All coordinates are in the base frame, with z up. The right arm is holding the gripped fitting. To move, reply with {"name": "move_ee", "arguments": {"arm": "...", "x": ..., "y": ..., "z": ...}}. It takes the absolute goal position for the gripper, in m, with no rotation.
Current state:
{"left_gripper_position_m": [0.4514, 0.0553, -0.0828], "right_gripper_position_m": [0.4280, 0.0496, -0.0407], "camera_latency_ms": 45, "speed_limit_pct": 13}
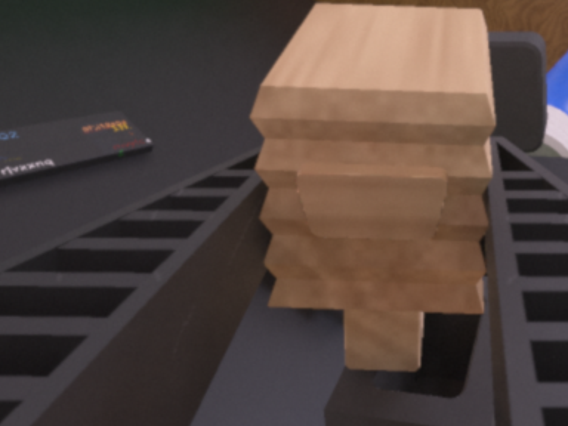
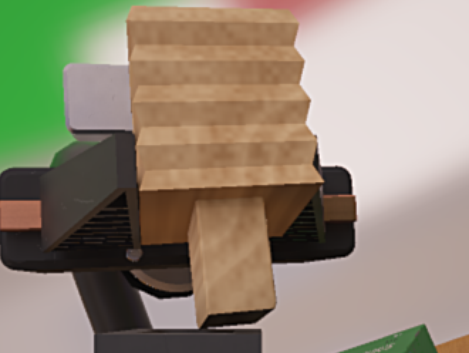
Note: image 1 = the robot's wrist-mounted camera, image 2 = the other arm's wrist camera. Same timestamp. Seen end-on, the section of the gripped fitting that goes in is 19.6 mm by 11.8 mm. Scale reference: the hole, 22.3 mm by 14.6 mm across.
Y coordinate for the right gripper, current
0.0496
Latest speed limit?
13%
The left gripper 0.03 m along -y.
{"name": "move_ee", "arguments": {"arm": "left", "x": 0.4514, "y": 0.0253, "z": -0.0828}}
